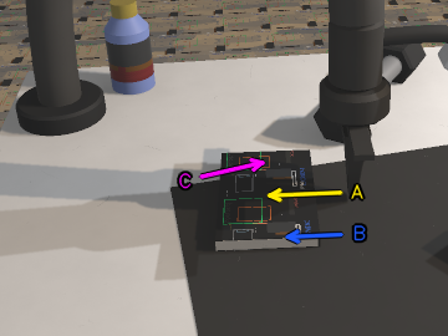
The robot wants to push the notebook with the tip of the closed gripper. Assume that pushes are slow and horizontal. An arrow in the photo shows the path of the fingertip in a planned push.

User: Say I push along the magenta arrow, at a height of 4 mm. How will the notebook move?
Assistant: It slides, and turns clockwise by about 25° (seen from above).
